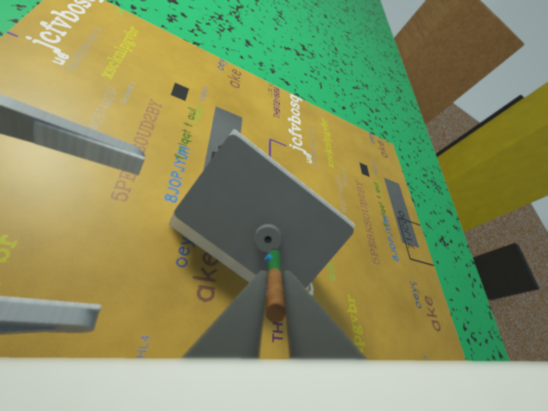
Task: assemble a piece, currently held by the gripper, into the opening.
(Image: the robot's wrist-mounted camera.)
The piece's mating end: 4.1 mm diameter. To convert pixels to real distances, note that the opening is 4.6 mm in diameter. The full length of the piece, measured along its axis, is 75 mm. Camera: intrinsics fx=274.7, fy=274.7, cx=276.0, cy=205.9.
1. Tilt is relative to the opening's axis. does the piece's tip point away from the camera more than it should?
yes

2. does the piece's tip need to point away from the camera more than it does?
no

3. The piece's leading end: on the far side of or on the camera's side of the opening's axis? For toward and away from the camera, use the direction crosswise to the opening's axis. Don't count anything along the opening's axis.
Far side

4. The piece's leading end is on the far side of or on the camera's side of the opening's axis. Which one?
Far side

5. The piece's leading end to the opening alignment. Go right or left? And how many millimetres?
4.0 mm left

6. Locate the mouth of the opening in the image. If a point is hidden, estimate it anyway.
[267, 239]

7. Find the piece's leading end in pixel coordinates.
[274, 251]

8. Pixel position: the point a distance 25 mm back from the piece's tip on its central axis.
[274, 264]

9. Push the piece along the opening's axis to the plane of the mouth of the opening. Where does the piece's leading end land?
[274, 248]

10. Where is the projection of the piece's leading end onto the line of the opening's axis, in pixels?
[267, 242]

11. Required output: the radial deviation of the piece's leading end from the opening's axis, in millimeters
6.7
